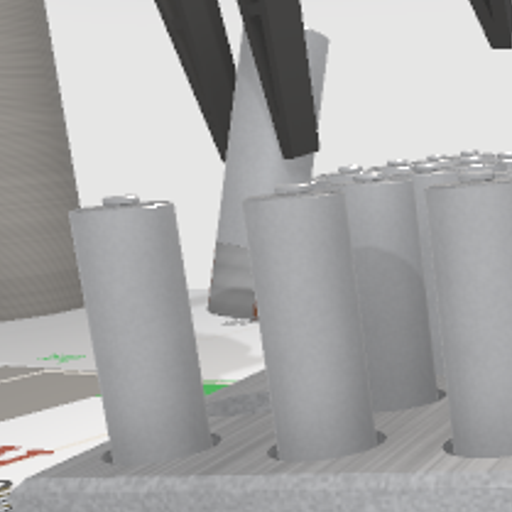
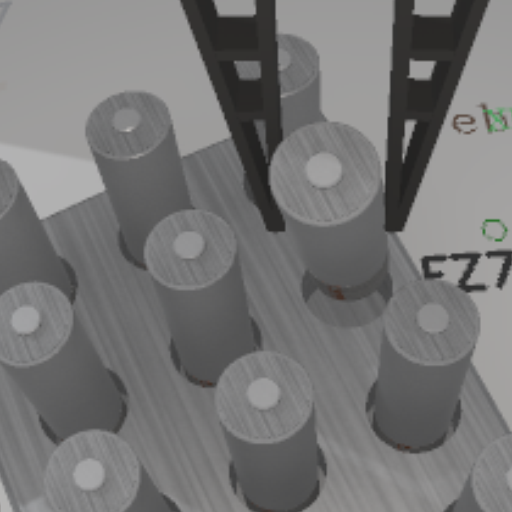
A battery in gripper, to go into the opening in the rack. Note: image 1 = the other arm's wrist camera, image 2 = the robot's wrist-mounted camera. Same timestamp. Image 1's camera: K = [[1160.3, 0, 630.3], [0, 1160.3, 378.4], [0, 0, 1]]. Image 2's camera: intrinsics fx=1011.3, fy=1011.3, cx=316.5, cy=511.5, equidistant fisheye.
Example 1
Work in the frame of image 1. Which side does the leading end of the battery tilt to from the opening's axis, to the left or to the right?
Left
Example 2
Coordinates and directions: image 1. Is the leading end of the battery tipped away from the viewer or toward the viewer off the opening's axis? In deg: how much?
5° toward
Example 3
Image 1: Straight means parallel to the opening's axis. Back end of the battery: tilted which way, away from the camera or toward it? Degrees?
Away from the camera, 5°
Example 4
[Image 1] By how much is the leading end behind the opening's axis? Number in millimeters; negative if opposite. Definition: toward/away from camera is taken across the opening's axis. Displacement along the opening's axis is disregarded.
1.4
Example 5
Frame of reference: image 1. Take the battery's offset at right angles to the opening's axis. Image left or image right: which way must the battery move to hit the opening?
Image left
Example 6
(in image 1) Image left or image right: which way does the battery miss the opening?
Image right
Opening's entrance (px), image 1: (250,403)
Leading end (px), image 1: (250,318)
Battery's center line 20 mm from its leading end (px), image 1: (264,204)
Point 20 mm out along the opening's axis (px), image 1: (233,290)
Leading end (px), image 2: (348,261)
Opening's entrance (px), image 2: (347,286)
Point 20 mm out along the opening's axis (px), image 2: (348,233)
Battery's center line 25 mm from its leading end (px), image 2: (338,223)
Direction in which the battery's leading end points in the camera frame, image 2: [0.09, -0.01, 1.00]
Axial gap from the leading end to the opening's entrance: 14.6 mm
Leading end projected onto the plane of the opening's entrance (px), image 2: (347,299)
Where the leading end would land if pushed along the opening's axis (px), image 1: (262,400)
